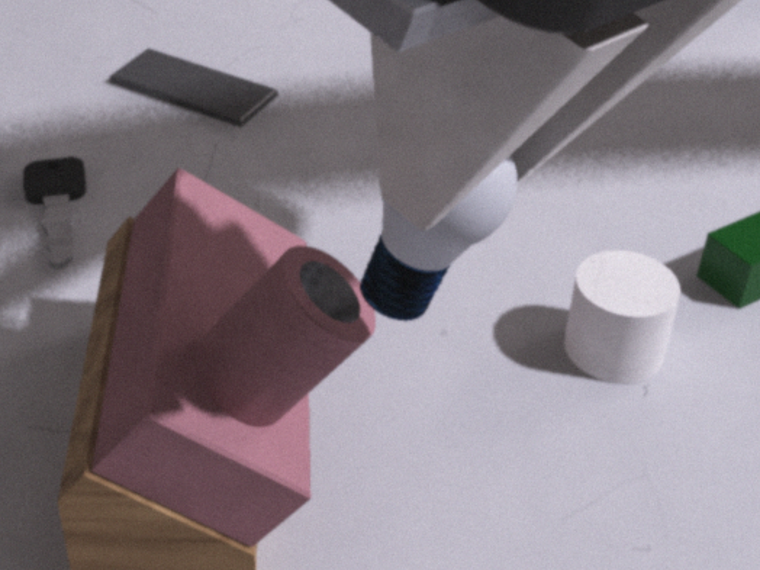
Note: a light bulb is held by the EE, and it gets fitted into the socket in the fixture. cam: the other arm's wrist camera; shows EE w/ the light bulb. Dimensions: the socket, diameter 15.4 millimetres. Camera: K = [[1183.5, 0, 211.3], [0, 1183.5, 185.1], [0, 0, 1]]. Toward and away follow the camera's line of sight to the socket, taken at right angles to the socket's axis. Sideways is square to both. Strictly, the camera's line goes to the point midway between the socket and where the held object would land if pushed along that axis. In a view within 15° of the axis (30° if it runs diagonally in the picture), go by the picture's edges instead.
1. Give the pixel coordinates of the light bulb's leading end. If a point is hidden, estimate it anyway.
(393, 295)
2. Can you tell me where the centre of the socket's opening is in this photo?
(330, 291)
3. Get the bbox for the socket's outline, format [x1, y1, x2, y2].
[299, 261, 360, 322]
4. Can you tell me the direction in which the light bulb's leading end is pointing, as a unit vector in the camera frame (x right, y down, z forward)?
[-0.23, 0.74, 0.63]
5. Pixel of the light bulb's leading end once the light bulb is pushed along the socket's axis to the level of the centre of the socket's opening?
(350, 334)
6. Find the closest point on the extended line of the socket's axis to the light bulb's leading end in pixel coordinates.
(371, 252)
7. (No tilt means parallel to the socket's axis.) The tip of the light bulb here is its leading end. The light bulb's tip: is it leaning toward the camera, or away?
away
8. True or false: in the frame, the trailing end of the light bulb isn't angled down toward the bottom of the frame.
True
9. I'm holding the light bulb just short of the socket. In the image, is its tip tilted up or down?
Down
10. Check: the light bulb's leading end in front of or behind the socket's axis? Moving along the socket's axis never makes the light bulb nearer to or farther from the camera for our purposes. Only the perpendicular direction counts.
In front
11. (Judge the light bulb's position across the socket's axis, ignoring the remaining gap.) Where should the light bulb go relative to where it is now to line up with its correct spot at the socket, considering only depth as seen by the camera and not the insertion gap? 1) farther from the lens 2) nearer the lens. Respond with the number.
1
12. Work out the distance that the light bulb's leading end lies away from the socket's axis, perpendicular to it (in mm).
10.5
